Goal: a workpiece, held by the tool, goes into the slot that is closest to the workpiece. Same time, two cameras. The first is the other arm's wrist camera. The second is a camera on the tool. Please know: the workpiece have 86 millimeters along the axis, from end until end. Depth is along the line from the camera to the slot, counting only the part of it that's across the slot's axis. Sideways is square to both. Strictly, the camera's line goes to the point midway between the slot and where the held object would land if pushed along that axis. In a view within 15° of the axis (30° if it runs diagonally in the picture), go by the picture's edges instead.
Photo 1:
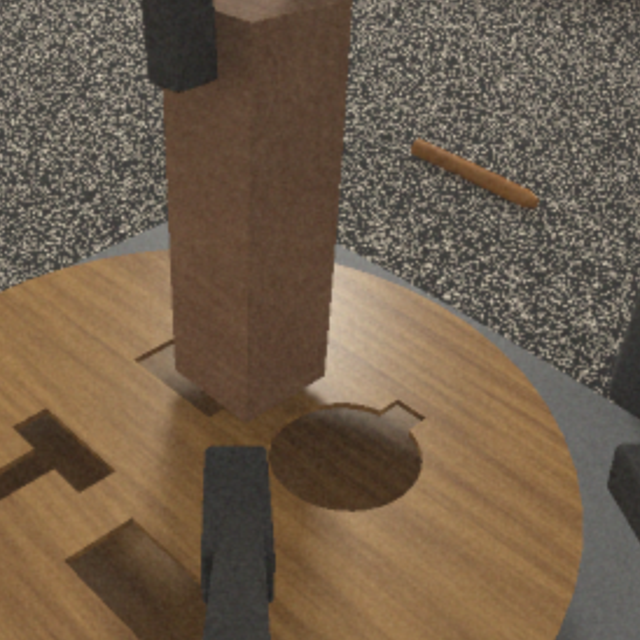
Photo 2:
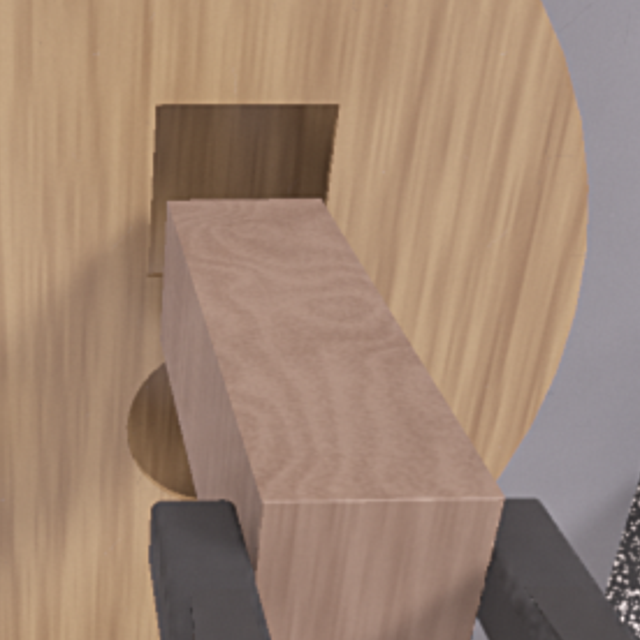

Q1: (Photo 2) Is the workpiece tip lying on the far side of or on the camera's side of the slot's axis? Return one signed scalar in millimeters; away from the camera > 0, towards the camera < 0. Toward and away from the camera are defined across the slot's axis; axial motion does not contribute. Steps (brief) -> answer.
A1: Photo 2: tip at x=237, y=271, slot at x=240, y=194
Photo 1: tip at x=249, y=373, slot at x=216, y=361
Let g be the gap along the axis, d the offset away from photo 2's camera, and s the offset to the right in photo 2
s ≈ -4.6 mm
In photo 2 it looks 11.0 mm out along the axis: 0.35 g + 0.94 d + 0.03 s = 11.0
In photo 1 it looks -3.0 mm out along the axis: 0.78 g - 0.28 d + 0.56 s = -3.0
Solving: g = 3.3 mm, d = 10.6 mm
Answer: 10.6

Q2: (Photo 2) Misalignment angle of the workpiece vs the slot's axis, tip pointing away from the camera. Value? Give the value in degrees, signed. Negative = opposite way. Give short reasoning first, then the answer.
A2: Tip at x=237, y=271
50 mm back along its center line: x=298, y=423
If it were straight, that would be at x=291, y=419
The difference has a component of 6.5 px away from the camera
At about 6.76 px/mm, that's 6.5 / 6.76 = 1.0 mm
Its back end leans asin(1.0 / 50) = 1° that way, so its tip points towards the camera
Answer: -1

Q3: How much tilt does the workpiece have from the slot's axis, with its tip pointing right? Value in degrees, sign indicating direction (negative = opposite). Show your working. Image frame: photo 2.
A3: Tip at x=237, y=271
50 mm back along its center line: x=298, y=423
If it were straight, that would be at x=291, y=419
The difference has a component of 5.0 px right
At about 8.06 px/mm, that's 5.0 / 8.06 = 0.6 mm
Its back end leans asin(0.6 / 50) = 1° that way, so its tip points left
Answer: -1

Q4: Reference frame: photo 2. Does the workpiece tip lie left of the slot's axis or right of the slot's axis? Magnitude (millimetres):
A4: left, 4.6 mm

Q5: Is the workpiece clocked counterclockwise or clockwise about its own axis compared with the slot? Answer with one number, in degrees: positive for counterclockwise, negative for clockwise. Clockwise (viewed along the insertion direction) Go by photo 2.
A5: 0
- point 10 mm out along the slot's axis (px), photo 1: x=214, y=327
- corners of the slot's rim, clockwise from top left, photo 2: x=155, y=104, x=339, y=104, x=317, y=276, x=147, y=277
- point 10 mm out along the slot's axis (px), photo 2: x=249, y=215
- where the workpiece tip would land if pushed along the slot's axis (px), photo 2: x=235, y=263
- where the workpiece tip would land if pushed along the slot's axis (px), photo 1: x=249, y=384

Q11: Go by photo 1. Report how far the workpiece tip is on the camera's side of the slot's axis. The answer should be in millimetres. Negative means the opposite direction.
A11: 8.7

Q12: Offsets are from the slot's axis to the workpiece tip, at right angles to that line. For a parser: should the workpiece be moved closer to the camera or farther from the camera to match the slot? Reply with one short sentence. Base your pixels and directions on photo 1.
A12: It should be moved farther from the camera.
